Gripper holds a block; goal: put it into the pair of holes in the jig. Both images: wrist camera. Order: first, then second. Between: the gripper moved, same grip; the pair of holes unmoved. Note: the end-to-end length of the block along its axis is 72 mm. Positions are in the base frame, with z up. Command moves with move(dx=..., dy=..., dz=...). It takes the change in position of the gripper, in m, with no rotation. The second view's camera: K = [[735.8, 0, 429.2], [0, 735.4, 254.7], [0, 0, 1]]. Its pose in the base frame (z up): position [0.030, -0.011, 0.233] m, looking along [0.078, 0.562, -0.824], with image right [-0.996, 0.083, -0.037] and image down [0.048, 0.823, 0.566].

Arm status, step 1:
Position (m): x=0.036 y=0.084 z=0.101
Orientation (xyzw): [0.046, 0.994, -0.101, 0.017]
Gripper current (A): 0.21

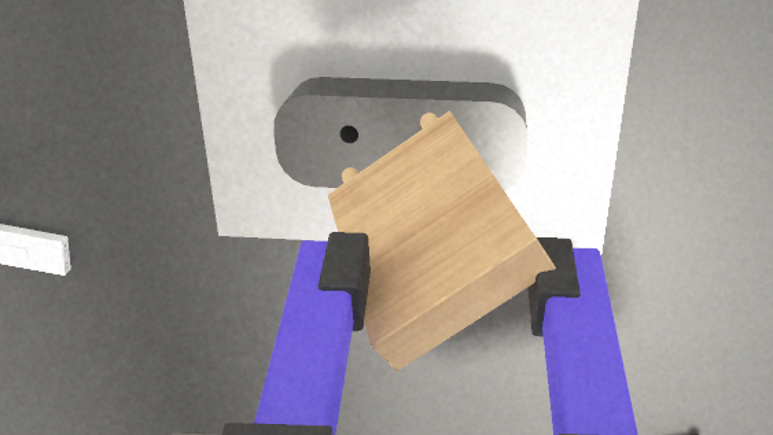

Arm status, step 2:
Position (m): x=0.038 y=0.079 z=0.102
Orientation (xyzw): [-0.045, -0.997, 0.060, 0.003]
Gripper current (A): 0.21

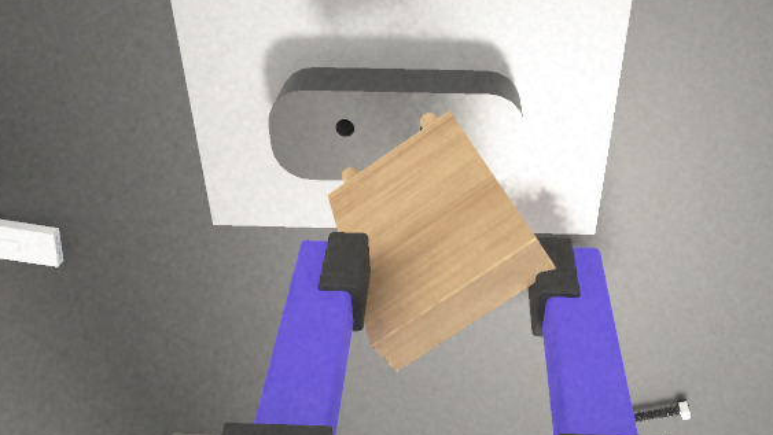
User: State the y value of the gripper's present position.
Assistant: 0.079 m
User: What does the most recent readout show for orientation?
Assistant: [-0.045, -0.997, 0.060, 0.003]
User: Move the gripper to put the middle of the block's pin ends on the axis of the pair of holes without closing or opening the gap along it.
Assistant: move(dx=0.003, dy=0.006, dz=0.000)
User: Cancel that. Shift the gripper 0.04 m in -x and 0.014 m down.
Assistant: move(dx=-0.040, dy=0.000, dz=-0.014)
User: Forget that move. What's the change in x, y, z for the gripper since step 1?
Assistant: x=0.002 y=-0.005 z=0.001
